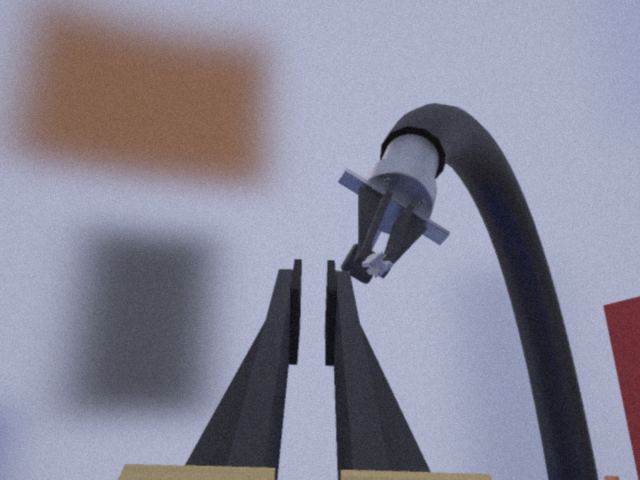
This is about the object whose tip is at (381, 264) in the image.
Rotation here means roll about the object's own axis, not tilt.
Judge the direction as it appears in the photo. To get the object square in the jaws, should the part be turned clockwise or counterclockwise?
counterclockwise
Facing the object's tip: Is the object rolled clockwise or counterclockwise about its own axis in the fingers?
clockwise
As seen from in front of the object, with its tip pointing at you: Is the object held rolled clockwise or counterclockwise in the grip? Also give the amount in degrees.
clockwise, 19°
